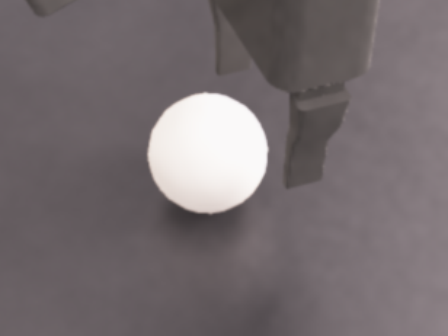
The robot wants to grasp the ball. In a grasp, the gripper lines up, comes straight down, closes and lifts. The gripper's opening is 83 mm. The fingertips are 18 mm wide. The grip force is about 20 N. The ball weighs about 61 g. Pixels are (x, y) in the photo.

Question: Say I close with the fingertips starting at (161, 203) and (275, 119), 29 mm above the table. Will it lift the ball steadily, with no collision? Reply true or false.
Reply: true
